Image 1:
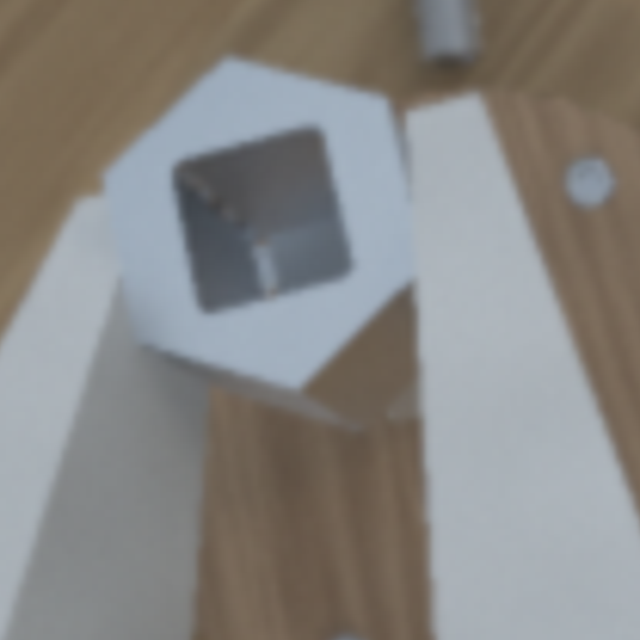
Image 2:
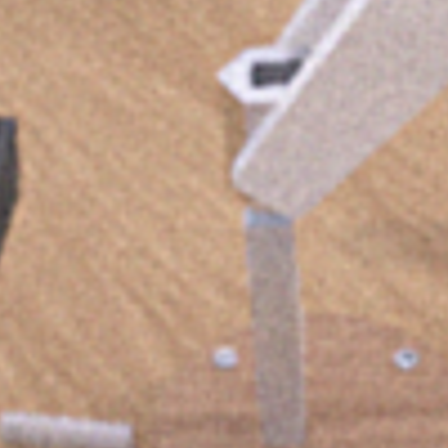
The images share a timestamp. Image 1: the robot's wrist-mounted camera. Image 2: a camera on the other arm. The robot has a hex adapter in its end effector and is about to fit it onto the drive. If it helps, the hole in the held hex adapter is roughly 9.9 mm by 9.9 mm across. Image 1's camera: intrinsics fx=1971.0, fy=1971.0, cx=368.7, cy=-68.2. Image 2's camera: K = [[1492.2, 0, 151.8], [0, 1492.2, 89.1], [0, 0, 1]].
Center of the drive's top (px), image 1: (335, 264)
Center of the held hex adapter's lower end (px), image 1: (331, 287)
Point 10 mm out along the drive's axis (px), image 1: (311, 239)
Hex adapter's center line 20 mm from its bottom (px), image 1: (276, 234)
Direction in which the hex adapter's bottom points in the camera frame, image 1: [0.16, 0.34, 0.93]
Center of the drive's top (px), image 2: (269, 210)
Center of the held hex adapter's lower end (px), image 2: (283, 184)
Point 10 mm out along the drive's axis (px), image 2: (266, 168)
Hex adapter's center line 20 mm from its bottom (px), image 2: (277, 96)
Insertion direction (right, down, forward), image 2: [0.10, 0.85, 0.52]
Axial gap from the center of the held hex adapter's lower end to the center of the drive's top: 6.0 mm
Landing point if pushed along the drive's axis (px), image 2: (284, 210)
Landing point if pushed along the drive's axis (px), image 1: (345, 301)
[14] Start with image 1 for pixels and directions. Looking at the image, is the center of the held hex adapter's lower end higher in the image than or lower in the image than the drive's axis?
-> Lower
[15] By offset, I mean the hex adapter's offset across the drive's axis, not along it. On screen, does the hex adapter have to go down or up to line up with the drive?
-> Up
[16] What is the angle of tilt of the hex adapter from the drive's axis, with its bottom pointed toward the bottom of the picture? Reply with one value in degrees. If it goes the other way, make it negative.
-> 0
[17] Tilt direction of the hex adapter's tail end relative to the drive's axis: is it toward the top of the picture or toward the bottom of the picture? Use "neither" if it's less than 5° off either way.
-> neither
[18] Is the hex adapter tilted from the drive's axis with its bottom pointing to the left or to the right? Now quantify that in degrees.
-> 0°
